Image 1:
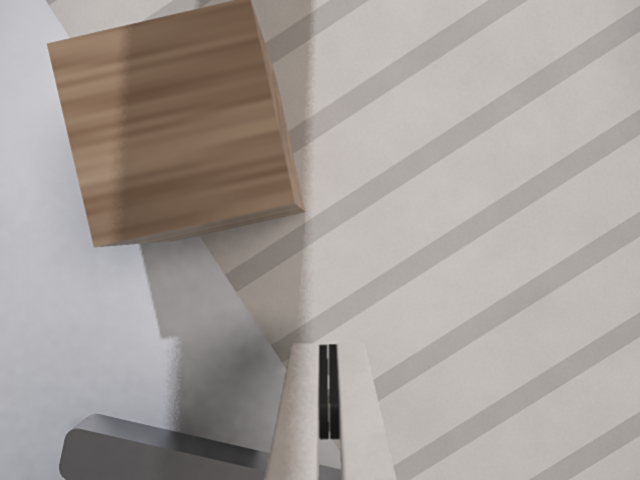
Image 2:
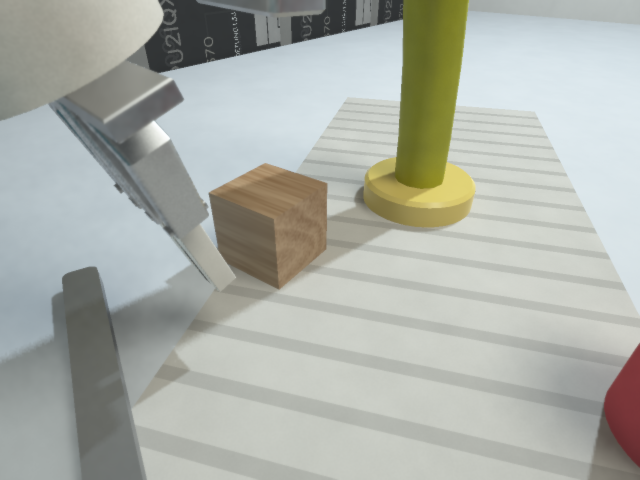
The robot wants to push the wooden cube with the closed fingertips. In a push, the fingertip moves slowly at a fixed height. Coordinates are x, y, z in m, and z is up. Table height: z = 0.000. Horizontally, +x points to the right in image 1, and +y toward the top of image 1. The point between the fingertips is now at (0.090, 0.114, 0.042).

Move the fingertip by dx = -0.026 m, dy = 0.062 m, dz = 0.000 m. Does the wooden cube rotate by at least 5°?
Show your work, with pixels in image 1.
The push goes from (328, 358) to (232, 135).
In image 1, it goes mostly up.
The center of mass is at (203, 145). Projected to the push's height, it's at (185, 133).
The push's line passes right of the center of mass.
Pushing up, right of the center of mass, turns it counterclockwise.
Answer: Yes.

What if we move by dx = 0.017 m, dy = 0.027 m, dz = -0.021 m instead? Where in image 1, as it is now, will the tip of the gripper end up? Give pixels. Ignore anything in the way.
(377, 257)

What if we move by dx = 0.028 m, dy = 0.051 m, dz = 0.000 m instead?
(429, 175)

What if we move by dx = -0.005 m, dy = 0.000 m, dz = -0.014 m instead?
(311, 344)

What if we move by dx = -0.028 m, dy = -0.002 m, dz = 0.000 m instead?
(226, 366)

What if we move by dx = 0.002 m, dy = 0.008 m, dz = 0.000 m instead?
(334, 329)
